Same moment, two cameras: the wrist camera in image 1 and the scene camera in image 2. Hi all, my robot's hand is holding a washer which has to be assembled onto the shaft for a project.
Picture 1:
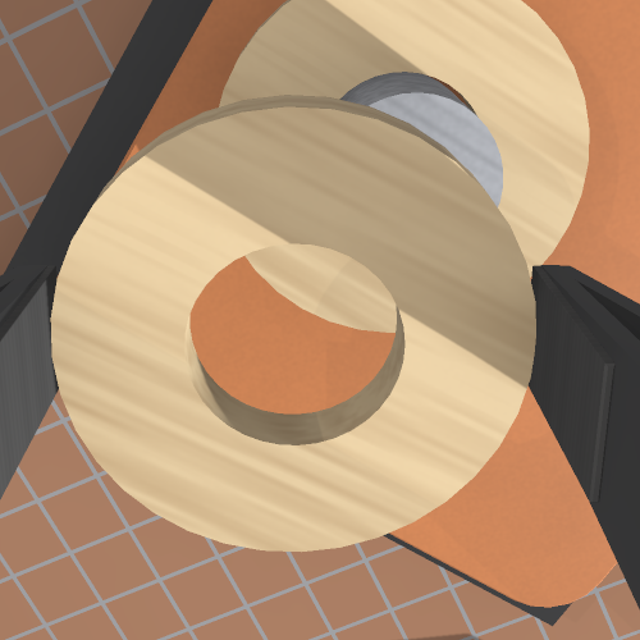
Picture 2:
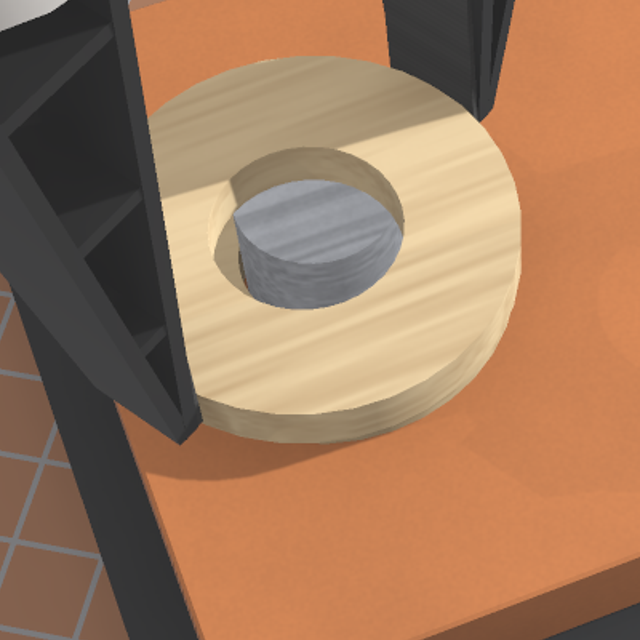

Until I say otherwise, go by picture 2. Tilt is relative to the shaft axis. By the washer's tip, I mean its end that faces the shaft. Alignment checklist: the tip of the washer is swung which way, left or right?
left

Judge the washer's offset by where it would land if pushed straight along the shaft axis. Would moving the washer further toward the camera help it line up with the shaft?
No

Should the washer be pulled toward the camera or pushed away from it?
pushed
